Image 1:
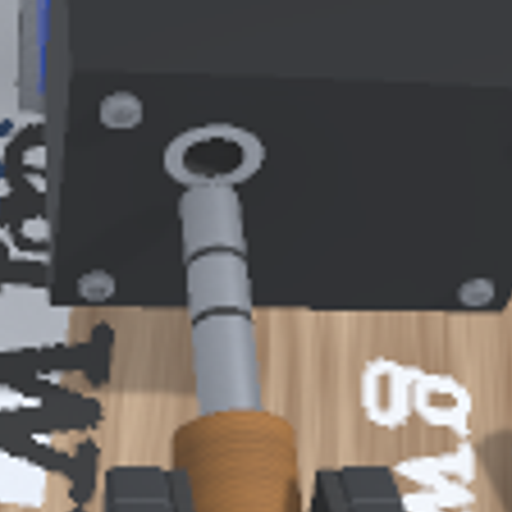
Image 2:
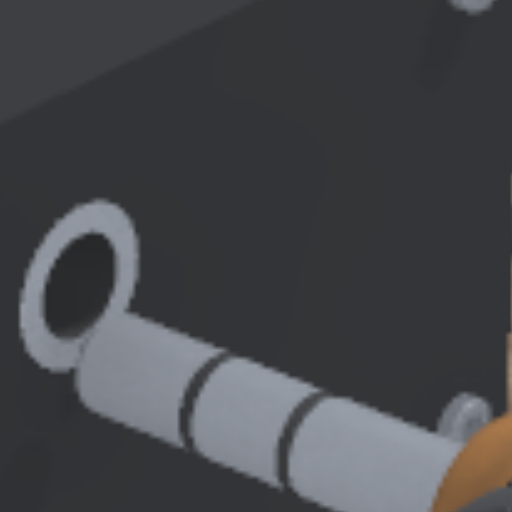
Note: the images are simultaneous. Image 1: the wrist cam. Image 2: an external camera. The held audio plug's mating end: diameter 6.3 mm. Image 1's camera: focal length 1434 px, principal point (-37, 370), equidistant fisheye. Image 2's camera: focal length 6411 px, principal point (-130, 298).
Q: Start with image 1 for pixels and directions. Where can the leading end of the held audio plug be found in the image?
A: (208, 194)
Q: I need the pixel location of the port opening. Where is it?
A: (213, 157)
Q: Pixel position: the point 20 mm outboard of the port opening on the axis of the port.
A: (230, 314)
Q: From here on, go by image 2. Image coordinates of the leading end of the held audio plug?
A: (100, 357)
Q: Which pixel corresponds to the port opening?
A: (79, 286)
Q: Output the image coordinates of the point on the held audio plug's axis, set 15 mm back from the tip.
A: (290, 434)
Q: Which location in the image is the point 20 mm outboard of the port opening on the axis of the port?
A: (334, 386)
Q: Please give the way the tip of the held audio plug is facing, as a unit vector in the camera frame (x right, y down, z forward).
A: [-0.73, -0.30, 0.62]
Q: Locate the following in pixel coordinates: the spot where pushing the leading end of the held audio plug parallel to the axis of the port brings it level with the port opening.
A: (78, 349)
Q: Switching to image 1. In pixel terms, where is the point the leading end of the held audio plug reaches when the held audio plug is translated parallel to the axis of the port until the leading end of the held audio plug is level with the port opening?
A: (207, 181)
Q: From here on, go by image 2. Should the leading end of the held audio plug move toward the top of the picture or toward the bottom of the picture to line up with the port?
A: Up
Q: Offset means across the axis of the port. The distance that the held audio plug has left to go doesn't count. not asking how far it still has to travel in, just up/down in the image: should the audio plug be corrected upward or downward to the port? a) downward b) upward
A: b
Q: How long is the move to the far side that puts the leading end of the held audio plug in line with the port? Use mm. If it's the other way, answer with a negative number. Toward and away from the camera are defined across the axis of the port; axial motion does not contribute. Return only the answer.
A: -2
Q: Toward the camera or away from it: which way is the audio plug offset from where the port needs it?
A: Away
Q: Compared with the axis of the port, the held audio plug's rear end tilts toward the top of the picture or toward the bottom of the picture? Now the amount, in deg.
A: 0°
